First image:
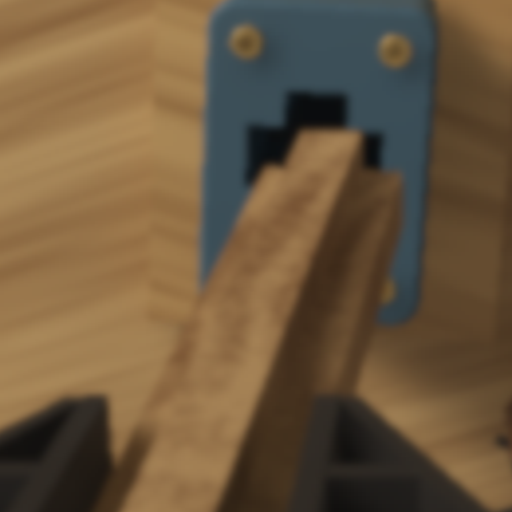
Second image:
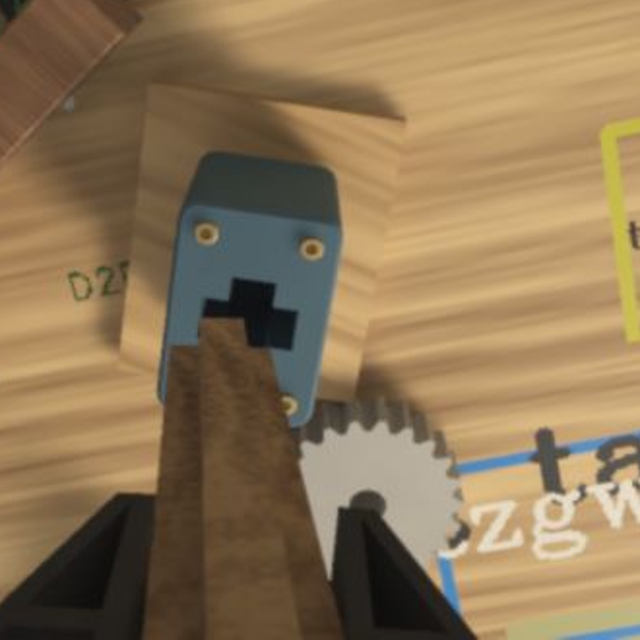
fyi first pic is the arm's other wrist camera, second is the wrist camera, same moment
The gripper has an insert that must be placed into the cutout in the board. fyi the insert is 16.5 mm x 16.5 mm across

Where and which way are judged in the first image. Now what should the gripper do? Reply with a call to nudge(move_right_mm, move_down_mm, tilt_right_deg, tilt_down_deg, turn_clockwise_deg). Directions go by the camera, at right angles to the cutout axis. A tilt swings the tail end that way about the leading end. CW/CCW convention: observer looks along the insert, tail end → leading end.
nudge(-3.8, -0.8, 6, -10, 4)
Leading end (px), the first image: [334, 196]
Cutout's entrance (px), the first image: [313, 159]
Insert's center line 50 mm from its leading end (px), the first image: [250, 411]
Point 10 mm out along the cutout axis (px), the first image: [307, 175]
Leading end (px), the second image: [218, 366]
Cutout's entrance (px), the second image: [247, 324]
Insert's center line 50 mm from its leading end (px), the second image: [229, 515]
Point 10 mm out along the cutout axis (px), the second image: [244, 349]
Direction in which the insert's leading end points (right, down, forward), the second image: [-0.10, -0.12, 0.99]
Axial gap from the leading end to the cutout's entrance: 18.1 mm
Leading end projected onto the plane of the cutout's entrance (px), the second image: [227, 318]
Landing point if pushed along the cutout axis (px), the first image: [342, 164]
